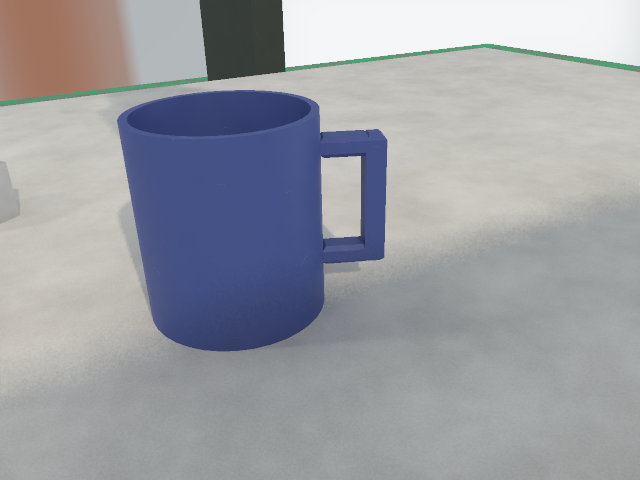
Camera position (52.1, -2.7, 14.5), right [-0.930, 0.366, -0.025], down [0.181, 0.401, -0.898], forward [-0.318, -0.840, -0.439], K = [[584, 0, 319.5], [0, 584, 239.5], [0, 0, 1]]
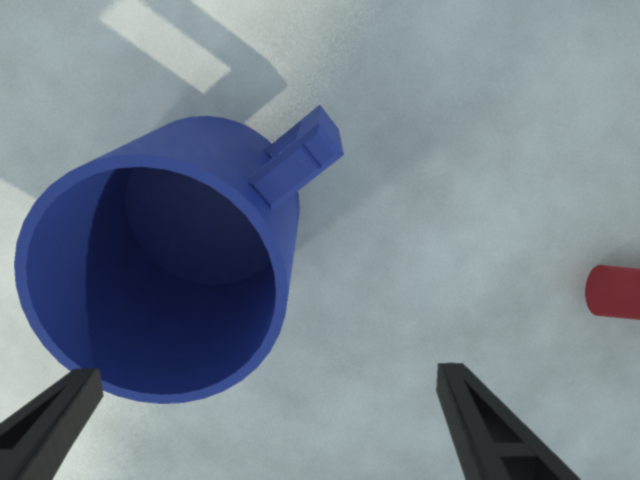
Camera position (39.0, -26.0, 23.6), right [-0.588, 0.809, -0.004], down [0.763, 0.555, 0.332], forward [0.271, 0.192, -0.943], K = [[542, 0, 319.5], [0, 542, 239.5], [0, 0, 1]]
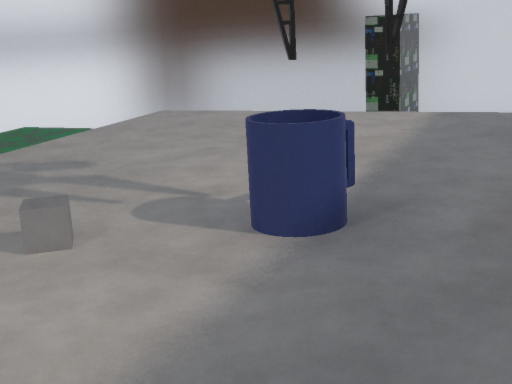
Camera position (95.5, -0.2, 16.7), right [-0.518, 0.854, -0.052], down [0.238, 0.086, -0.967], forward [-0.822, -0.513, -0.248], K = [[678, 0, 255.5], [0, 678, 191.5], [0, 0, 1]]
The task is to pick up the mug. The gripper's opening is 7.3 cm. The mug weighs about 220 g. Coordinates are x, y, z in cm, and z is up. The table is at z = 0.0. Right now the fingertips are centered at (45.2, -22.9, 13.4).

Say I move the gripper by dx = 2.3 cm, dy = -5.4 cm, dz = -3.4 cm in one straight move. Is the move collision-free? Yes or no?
Yes
